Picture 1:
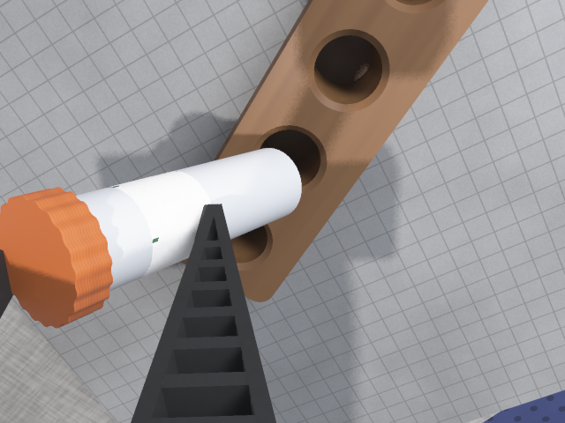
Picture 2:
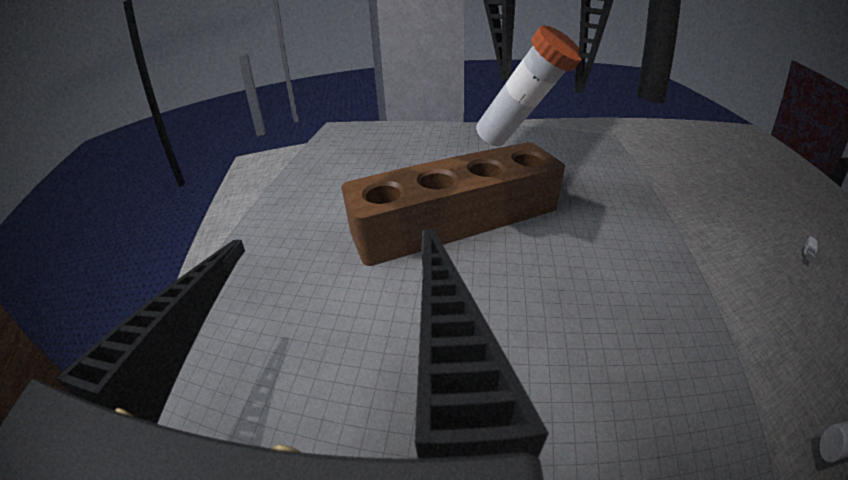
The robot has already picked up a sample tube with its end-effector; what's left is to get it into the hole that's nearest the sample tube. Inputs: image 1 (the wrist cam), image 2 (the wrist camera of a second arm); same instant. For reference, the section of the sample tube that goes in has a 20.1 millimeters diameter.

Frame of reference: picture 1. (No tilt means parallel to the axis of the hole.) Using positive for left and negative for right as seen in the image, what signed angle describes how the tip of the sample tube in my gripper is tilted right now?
-33°
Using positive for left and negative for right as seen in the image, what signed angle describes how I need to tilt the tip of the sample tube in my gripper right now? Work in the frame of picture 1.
33°
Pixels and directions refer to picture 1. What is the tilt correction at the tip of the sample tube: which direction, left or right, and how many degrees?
Left, 33°
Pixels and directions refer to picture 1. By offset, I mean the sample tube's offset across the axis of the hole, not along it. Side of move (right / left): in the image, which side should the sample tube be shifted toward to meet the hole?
Right
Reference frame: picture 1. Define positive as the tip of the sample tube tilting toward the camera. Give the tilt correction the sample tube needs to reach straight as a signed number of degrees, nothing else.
3
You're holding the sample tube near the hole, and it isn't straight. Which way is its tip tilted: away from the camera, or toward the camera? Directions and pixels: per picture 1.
away
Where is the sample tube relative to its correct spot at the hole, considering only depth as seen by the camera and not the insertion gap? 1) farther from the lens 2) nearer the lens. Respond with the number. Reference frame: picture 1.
2
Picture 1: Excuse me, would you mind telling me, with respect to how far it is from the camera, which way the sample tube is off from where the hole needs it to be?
Too near the camera
